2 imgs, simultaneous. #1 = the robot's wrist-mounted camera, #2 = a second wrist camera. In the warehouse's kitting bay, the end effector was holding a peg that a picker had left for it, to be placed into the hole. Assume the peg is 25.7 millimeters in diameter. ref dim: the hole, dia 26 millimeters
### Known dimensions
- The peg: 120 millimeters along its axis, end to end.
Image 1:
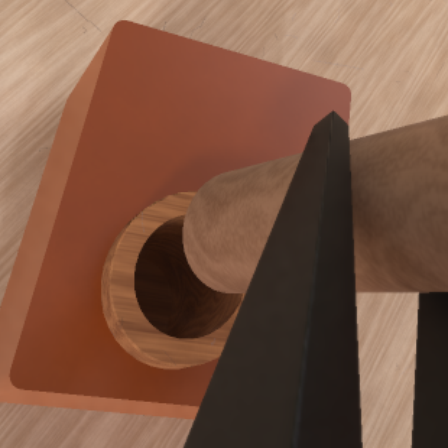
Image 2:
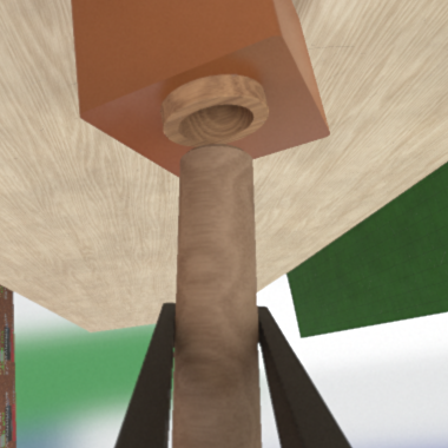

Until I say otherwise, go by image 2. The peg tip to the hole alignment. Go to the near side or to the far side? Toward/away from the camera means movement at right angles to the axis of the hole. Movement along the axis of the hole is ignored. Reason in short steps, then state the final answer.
Image 2: leading end at x=216, y=157, hole at x=216, y=124
Image 1: leading end at x=232, y=230, hole at x=192, y=273
Let g be the gap along the axis, d the offset away from image 2's camera, and s the offset to the right in image 2
s ≈ -2.0 mm
In image 2 it looks 11.6 mm out along the axis: 0.9 g + 0.45 d = 11.6
In image 1 it looks -4.7 mm across the axis (down is positive): -0.64 d - 0.77 s = -4.7
Solving: g = 8.0 mm, d = 9.8 mm
So: near side

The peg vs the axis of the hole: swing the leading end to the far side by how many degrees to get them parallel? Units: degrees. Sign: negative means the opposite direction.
-3

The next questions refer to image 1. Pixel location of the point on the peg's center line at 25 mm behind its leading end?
x=289, y=223

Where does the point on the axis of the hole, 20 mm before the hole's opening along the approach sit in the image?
x=223, y=258

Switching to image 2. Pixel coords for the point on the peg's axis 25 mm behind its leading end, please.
x=216, y=224

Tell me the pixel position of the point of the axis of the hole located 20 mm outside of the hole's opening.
x=225, y=178

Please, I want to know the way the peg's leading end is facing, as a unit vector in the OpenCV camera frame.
[0.03, -0.93, 0.37]

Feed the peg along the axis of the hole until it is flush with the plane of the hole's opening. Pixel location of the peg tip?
x=212, y=137

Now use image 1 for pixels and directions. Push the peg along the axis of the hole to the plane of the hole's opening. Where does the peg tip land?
x=219, y=237

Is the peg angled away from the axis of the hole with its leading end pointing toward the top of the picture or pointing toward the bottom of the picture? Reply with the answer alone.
up

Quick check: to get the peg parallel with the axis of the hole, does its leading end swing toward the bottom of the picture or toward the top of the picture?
down

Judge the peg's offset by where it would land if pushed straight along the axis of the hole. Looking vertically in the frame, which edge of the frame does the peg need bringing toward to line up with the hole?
The bottom edge

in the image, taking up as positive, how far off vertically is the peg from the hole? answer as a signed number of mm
+4.4 mm
